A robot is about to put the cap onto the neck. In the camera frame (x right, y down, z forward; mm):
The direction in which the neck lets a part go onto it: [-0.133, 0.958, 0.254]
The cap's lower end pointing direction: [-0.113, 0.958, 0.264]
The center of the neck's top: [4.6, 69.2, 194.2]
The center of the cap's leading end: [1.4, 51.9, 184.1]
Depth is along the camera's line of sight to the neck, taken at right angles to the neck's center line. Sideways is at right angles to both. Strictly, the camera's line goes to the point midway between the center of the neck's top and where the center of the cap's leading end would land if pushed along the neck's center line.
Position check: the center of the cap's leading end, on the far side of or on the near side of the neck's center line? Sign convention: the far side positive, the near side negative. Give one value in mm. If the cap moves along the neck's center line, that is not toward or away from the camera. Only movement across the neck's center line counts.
-6
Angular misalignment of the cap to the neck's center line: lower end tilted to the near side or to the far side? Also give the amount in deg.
Far side, 1 deg
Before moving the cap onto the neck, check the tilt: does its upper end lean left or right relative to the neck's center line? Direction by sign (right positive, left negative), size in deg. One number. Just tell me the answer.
-1
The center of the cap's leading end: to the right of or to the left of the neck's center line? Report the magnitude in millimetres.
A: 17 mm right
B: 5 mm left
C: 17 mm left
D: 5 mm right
B
